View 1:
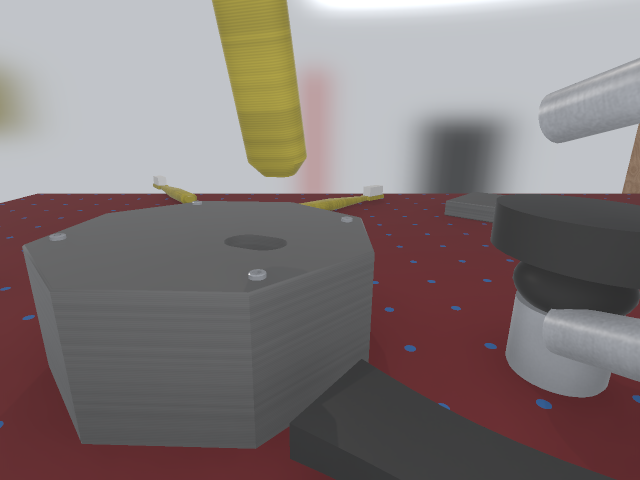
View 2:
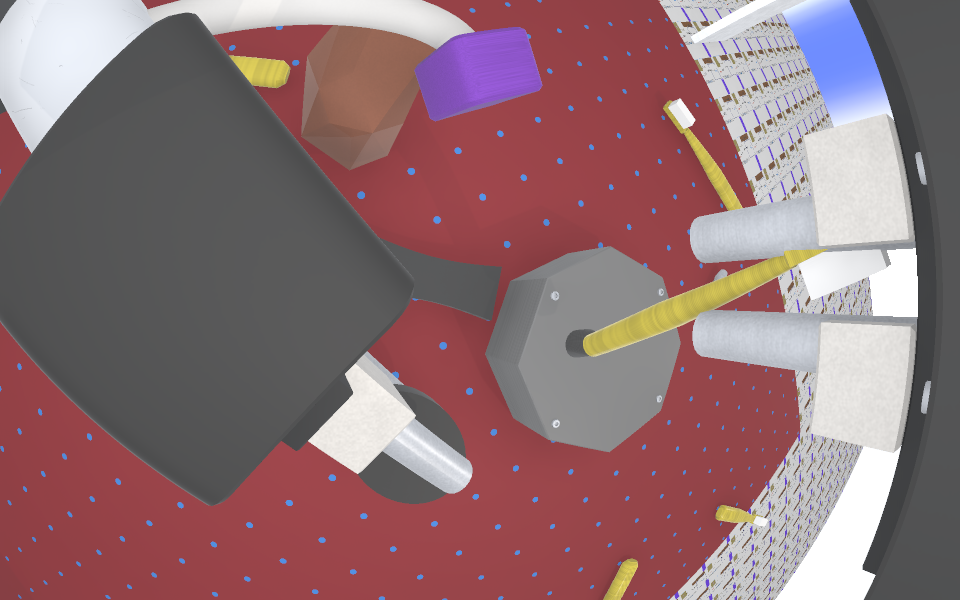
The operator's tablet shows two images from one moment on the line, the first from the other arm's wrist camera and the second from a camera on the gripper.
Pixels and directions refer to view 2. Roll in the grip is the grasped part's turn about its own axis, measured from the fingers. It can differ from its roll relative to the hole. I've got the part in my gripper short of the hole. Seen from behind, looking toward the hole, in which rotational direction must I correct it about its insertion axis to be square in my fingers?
Clockwise
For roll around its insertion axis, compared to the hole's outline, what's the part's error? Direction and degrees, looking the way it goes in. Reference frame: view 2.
Counterclockwise 8°
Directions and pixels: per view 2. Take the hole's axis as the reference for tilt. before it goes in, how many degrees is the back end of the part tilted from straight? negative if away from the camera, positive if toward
+5°
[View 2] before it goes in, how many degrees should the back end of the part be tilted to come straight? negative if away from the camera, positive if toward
-5°
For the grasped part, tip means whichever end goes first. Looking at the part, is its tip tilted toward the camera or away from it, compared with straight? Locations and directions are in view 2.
away
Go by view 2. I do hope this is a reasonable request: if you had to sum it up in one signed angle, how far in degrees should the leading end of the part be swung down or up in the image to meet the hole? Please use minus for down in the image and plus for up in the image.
+18°
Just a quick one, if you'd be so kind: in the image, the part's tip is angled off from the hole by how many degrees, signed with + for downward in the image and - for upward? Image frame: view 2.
+18°
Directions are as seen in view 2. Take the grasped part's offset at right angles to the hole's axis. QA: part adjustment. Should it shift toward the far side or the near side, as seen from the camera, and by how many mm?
Far side, 10 mm
